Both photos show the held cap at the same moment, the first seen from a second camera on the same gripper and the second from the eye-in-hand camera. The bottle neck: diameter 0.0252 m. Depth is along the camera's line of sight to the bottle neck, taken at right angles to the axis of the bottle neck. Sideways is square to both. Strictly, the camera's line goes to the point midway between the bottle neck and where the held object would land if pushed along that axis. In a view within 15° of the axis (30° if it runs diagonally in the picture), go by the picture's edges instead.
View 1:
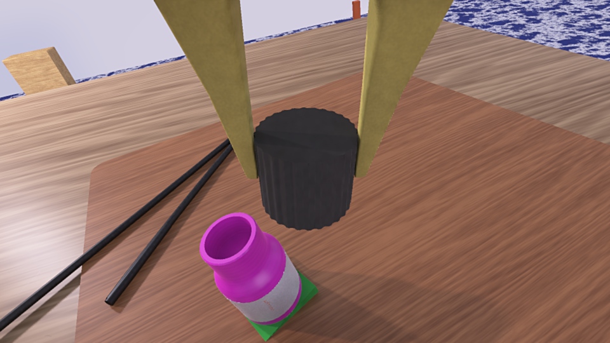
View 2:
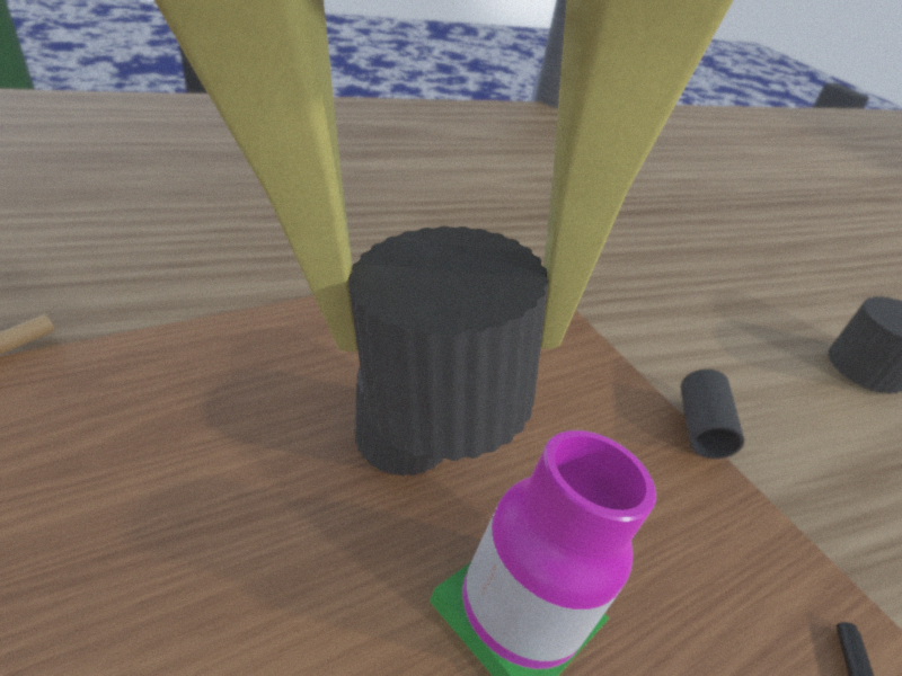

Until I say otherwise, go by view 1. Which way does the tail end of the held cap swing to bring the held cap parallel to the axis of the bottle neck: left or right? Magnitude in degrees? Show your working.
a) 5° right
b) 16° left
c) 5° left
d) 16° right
Leading end at (306, 196)
20 mm back along its center line: (306, 151)
If it were straight, that would be at (289, 156)
The difference has a component of 16.6 px right
At about 3.07 px/mm, that's 16.6 / 3.07 = 5.4 mm
Its tail end leans asin(5.4 / 20) = 16° that way, so its leading end points left
Answer: b
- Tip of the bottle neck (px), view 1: (227, 236)
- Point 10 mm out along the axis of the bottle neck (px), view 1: (216, 222)
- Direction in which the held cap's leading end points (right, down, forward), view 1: [0.00, 0.78, 0.63]
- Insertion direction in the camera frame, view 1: [0.27, 0.69, 0.67]
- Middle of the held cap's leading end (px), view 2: (449, 394)
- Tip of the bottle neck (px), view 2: (600, 470)
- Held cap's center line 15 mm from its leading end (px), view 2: (449, 332)
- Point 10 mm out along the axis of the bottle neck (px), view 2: (619, 437)
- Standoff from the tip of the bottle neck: 13.4 mm
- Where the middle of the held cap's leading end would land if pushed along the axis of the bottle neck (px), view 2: (432, 444)
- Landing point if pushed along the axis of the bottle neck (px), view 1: (315, 218)
